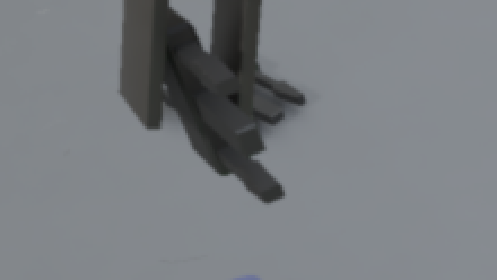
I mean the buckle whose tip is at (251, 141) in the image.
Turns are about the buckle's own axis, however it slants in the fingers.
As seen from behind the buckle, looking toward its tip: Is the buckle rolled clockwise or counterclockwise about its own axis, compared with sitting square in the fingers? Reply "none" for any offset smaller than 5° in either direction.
Clockwise

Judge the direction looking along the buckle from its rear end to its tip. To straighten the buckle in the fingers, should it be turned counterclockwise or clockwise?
Counterclockwise

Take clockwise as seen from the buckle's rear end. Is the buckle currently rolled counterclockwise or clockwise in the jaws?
Clockwise
